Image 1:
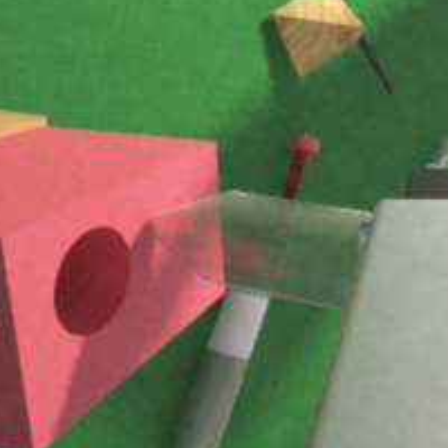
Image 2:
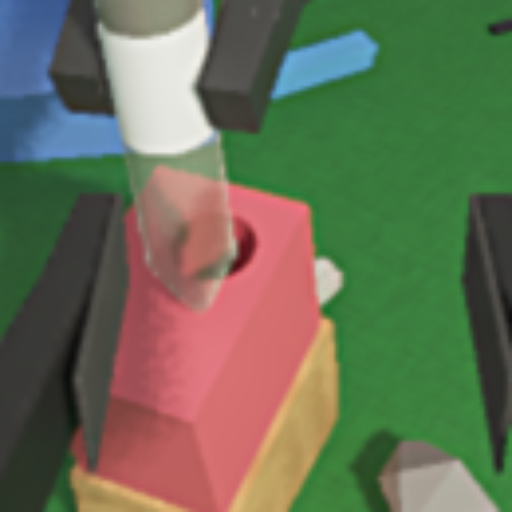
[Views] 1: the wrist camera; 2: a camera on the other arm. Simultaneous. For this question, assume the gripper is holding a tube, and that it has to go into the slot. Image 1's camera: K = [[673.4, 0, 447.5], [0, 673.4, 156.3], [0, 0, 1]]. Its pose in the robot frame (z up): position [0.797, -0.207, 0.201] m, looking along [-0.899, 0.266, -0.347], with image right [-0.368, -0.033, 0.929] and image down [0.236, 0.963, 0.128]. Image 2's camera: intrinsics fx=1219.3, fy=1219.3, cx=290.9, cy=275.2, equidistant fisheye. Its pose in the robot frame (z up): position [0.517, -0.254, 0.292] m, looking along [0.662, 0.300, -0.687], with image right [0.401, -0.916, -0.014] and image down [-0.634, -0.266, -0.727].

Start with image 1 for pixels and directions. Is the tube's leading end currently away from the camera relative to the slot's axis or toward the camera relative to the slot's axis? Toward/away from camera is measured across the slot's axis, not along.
Away

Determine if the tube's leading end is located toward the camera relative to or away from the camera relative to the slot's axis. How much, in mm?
13.7 mm away

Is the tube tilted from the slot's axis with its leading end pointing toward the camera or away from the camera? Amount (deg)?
4.5 deg away

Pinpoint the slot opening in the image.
[95, 280]

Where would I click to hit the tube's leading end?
[155, 224]

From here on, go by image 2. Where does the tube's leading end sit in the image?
[199, 305]

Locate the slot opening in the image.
[213, 245]

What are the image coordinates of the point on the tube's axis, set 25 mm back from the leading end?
[186, 229]

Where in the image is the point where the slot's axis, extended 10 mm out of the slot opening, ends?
[208, 219]

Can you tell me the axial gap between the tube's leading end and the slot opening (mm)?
1.3

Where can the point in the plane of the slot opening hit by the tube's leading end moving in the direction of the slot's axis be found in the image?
[200, 308]

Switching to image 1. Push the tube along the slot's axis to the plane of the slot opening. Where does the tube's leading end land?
[150, 224]

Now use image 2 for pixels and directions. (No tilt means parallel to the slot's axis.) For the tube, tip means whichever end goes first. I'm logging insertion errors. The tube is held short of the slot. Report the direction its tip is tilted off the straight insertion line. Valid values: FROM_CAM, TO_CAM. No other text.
TO_CAM

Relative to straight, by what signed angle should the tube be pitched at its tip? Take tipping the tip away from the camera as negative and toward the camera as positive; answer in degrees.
-4.9°

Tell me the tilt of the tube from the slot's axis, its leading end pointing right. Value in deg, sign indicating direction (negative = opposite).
-2.5

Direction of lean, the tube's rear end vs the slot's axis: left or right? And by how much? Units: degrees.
2.5 deg right
